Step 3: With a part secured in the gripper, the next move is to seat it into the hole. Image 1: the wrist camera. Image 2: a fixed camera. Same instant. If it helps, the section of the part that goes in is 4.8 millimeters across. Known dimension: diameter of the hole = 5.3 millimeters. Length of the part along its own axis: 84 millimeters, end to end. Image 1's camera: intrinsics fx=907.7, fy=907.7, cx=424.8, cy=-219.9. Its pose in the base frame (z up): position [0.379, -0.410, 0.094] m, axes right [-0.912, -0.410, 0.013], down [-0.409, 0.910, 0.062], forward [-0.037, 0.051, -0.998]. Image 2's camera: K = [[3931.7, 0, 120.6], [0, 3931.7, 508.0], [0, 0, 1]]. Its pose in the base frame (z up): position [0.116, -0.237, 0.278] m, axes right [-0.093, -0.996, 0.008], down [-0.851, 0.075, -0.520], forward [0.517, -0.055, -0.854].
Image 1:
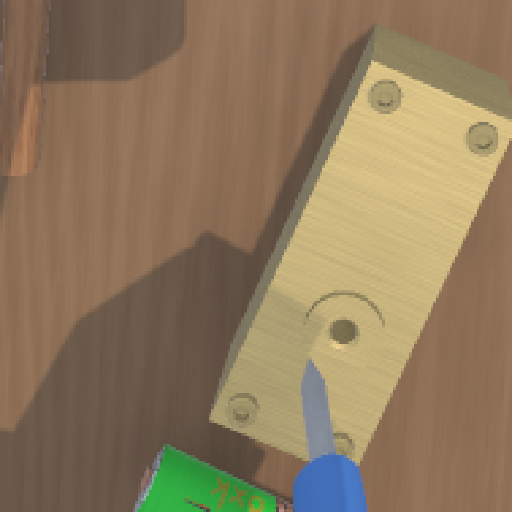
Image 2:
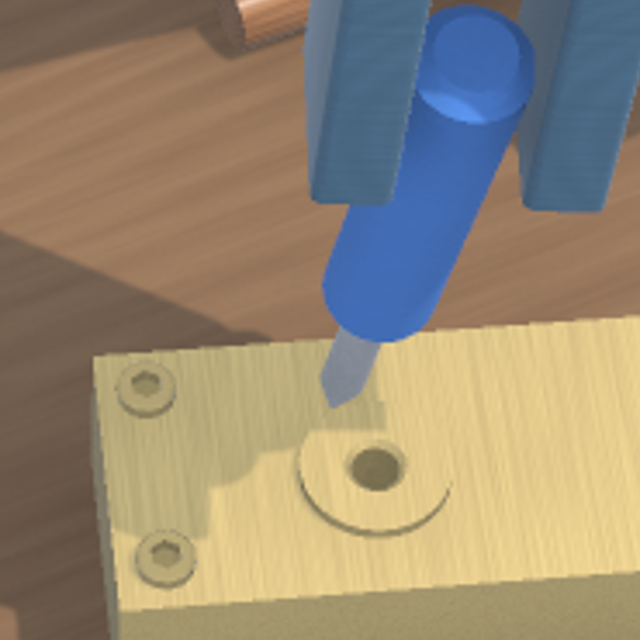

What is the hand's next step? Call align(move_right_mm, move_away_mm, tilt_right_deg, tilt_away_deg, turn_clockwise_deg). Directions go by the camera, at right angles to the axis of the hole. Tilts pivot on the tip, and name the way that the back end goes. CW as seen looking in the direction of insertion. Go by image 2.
align(5.5, -4.0, -7, 10, 0)
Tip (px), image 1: x=309, y=360
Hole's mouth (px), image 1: x=343, y=334
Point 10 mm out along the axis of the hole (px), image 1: x=339, y=368
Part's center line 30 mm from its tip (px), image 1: x=326, y=481
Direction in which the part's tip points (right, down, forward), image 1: [-0.22, -0.07, 0.97]
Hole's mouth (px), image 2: x=376, y=464
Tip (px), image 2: x=332, y=405
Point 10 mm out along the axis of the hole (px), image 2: x=381, y=415
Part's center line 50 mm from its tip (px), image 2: x=411, y=212
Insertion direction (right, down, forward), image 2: [-0.01, 0.52, 0.85]
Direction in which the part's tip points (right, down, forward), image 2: [-0.10, 0.35, 0.93]
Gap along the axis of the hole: 5 mm
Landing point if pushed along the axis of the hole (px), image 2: x=329, y=429
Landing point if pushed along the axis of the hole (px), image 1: x=312, y=344
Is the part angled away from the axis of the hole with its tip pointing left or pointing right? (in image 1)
Left
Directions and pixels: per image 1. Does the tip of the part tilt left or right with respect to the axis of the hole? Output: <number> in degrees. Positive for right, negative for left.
-11.9
